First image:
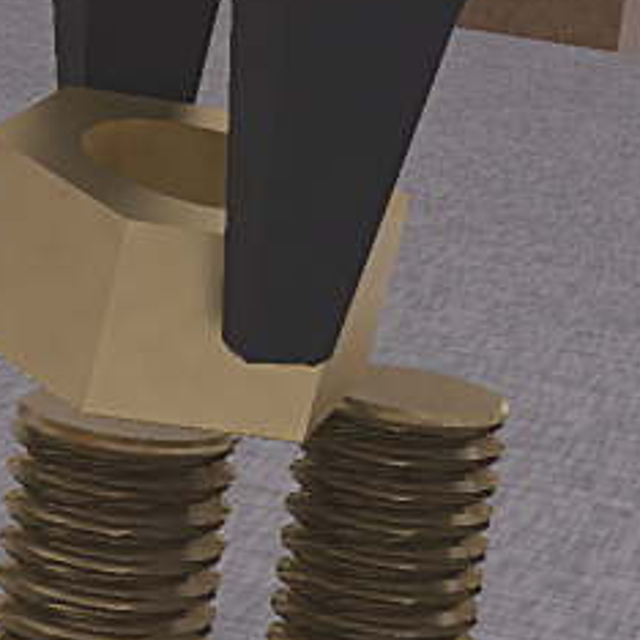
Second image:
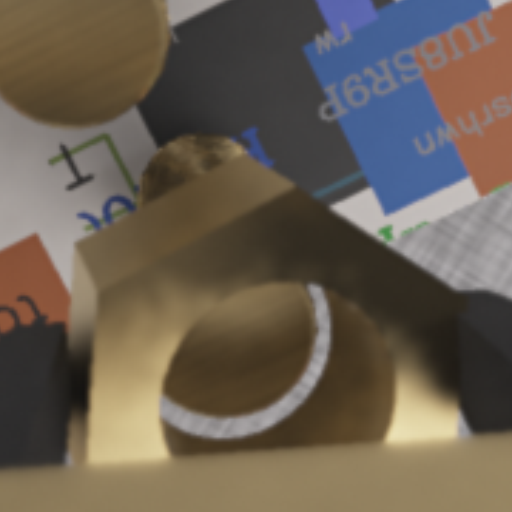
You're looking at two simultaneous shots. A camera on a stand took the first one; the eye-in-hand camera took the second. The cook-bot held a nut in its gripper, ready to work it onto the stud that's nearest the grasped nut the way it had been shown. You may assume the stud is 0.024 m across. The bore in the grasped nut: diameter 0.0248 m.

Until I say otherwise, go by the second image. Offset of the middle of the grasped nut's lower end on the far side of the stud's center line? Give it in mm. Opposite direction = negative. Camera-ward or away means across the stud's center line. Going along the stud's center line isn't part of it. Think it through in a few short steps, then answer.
The second image: leading end at [229, 337], stud at [224, 334]
The first image: leading end at [158, 349], stud at [129, 411]
Let g be the gap along the axis, d the offset away from the second image's camera, and s the offset to the right in the second image
s ≈ 0.6 mm
In the second image it looks 0.4 mm out along the axis: 0.36 g + 0.93 d - 0.01 s = 0.4
In the first image it looks 6.6 mm out along the axis: 0.97 g - 0.1 d - 0.21 s = 6.6
Solving: g = 6.7 mm, d = -2.2 mm
Answer: -2.2
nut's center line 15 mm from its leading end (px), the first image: [191, 214]
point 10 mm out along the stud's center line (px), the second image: [229, 365]
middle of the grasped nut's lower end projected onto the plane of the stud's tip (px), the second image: [226, 317]
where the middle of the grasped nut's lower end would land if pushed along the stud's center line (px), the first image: [150, 413]
